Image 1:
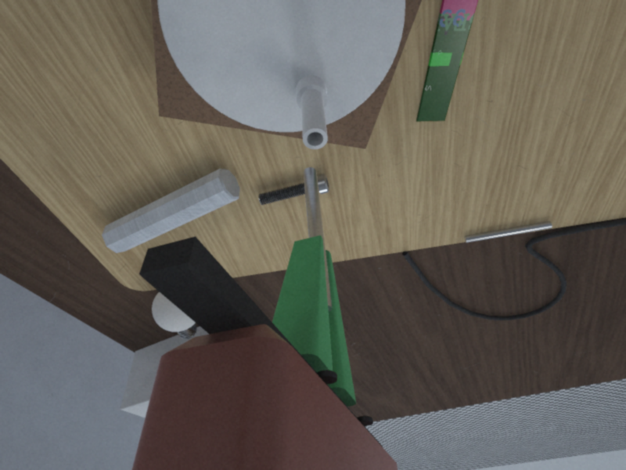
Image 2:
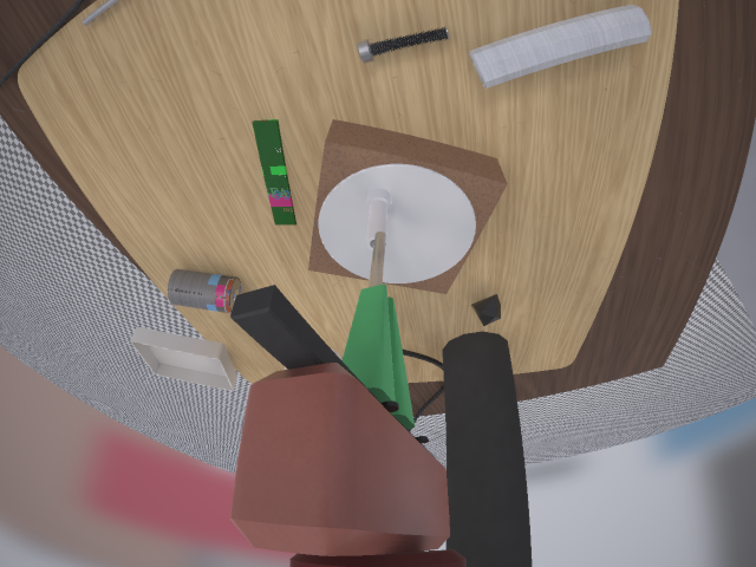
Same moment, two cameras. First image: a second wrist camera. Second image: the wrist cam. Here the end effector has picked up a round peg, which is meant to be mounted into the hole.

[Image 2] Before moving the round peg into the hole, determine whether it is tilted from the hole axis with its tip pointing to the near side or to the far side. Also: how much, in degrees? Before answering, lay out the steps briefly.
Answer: Tip at [380, 235]
30 mm back along its center line: [375, 283]
If it were straight, that would be at [377, 285]
The difference has a component of 2.4 px to the near side
At about 1.59 px/mm, that's 2.4 / 1.59 = 1.5 mm
Its back end leans asin(1.5 / 30) = 3° that way, so its tip points to the far side
Answer: far side, 3°
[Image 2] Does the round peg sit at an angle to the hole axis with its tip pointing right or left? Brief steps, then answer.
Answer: Tip at [380, 235]
30 mm back along its center line: [375, 283]
If it were straight, that would be at [377, 285]
The difference has a component of 2.4 px left
At about 2.47 px/mm, that's 2.4 / 2.47 = 1.0 mm
Its back end leans asin(1.0 / 30) = 2° that way, so its tip points right
Answer: right
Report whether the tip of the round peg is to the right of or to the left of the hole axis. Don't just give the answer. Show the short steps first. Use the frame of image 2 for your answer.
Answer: Tip at [380, 235], hole at [376, 244]
Gap along the axis ≈ 6.3 mm
Pushed straight in, it lands at [381, 226]
Its miss has a component of 3.9 px right
Scale that way ≈ 2.07 px/mm
Offset = 3.9 / 2.07 = 1.9 mm
Answer: right
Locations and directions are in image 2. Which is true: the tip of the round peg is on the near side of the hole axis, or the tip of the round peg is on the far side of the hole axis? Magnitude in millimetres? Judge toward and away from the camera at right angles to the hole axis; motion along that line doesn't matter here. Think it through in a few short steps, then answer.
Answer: Image 2: tip at [380, 235], hole at [376, 244]
Image 1: tip at [309, 172], hole at [315, 139]
Let g be the gap along the axis, d the offset away from image 2's camera, and s the offset to the right in image 2
s ≈ 1.9 mm
In image 2 it looks -3.9 mm out along the axis: 0.69 g + 0.72 d - 0.01 s = -3.9
In image 1 it looks 12.9 mm out along the axis: 0.57 g - 0.81 d - 0.09 s = 12.9
Solving: g = 6.5 mm, d = -11.6 mm
Answer: near side, 11.6 mm
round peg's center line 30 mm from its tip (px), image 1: [315, 229]
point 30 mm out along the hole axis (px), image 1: [319, 190]
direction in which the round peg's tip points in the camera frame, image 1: [-0.07, -0.78, 0.63]
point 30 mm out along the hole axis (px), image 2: [373, 291]
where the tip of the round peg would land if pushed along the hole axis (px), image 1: [309, 162]
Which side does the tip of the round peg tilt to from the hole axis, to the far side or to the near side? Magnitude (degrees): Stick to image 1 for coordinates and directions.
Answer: near side, 3°
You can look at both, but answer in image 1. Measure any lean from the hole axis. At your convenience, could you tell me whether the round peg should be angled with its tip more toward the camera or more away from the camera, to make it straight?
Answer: Away
